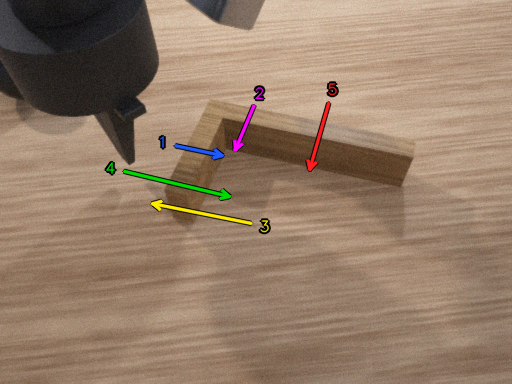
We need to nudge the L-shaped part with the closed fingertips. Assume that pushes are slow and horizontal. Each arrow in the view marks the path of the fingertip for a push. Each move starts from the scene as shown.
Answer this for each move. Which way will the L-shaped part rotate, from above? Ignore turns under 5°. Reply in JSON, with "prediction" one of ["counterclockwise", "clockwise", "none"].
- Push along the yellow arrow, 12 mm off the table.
{"prediction": "clockwise"}
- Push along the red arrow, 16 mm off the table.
{"prediction": "clockwise"}
